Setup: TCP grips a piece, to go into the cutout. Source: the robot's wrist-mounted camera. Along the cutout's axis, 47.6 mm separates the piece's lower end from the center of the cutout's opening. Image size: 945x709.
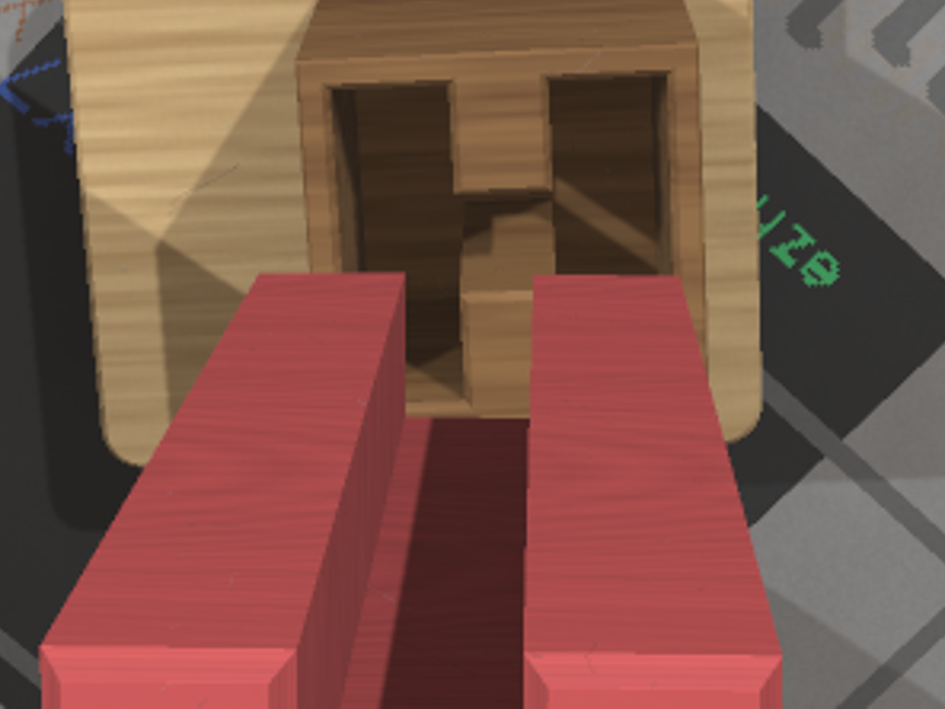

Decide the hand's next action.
Swing the piece's rear end 7 degrees away from the camera, pivoting on its tip. Turn it 3 degrees counterclockwise, as seen from its rear end. Shift the piece 3.0 mm right and 3.5 mm towards the camera. Then push it straight in.
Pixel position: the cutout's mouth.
[505, 245]
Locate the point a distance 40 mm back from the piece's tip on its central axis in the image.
[447, 670]
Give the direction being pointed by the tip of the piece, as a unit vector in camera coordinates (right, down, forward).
[0.03, -0.07, 1.00]
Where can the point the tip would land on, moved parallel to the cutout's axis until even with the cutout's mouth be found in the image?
[477, 275]
